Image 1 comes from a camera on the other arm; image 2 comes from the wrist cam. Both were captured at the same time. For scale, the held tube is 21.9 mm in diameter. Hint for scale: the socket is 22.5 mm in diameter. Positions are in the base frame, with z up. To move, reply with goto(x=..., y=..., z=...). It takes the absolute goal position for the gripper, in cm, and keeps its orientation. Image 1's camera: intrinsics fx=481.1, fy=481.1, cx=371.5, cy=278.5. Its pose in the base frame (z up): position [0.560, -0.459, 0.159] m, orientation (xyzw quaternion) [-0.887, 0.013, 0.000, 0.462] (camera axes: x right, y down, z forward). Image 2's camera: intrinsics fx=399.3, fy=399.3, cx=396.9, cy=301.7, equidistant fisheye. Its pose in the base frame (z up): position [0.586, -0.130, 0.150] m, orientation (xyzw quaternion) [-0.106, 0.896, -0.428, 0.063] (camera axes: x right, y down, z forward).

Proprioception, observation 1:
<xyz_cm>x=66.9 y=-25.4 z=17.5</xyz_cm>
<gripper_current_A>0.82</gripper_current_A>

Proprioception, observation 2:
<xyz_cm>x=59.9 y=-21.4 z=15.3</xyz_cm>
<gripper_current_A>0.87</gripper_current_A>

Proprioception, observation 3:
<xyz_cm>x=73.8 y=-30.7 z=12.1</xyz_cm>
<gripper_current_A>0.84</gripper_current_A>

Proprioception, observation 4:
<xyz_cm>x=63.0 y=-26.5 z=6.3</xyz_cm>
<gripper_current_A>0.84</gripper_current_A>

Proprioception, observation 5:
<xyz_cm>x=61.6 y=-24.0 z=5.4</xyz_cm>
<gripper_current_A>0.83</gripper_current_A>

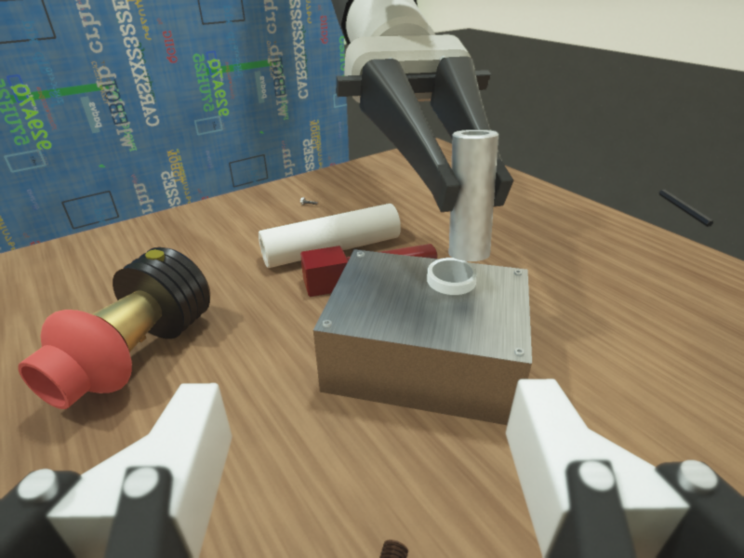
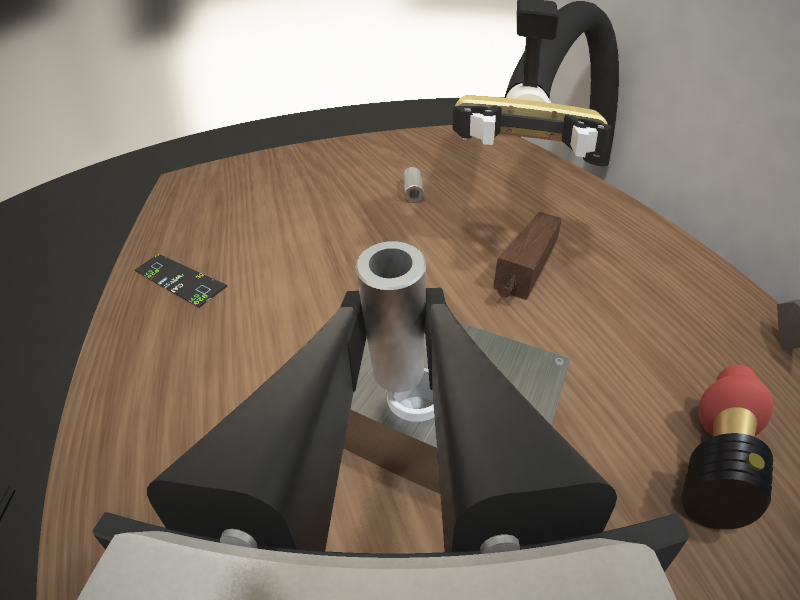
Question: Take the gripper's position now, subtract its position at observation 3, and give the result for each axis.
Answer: x=-12.2 y=6.7 z=-6.7

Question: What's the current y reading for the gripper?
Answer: -24.0 cm
